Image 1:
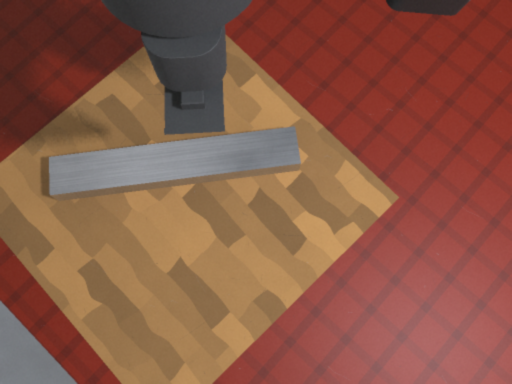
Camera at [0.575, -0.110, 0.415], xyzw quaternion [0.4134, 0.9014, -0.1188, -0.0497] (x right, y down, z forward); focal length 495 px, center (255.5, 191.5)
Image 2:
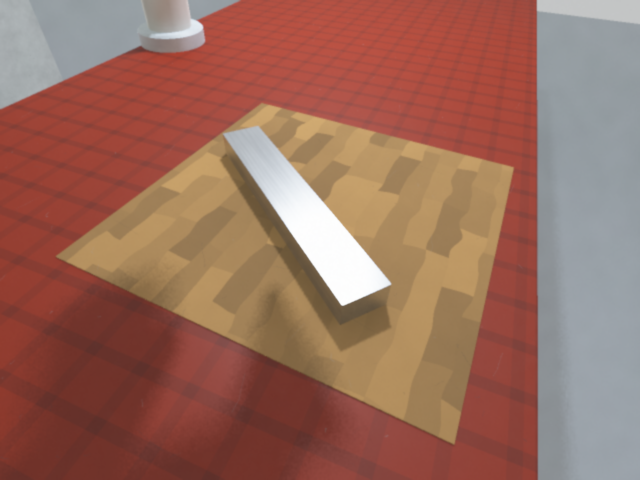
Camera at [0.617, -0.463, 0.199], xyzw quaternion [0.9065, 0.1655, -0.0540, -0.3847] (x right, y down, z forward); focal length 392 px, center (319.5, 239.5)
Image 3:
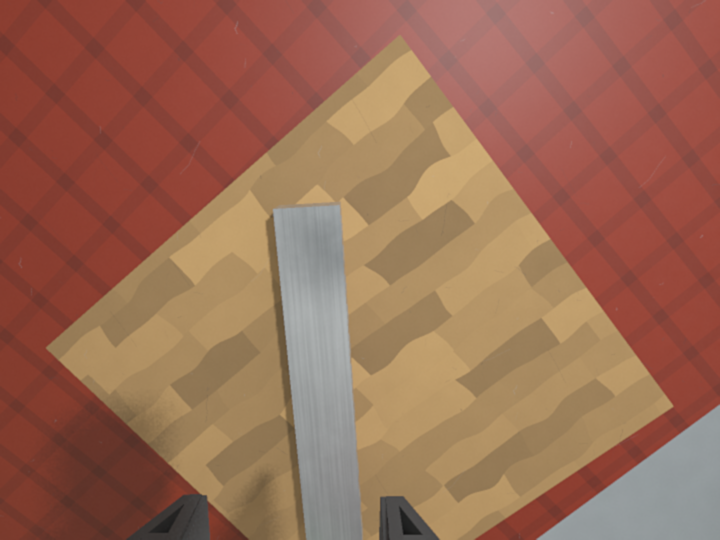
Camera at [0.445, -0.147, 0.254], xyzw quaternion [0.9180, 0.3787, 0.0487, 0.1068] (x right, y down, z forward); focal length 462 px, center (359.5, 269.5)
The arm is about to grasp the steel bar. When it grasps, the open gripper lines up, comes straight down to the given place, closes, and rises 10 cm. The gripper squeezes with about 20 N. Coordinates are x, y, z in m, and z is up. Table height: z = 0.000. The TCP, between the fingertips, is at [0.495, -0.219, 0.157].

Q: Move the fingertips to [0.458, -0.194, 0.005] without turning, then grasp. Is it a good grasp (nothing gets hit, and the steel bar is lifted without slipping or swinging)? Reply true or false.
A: false

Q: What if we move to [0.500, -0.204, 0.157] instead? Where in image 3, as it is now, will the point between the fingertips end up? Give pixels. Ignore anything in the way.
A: [349, 494]

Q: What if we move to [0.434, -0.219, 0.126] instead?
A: [152, 313]
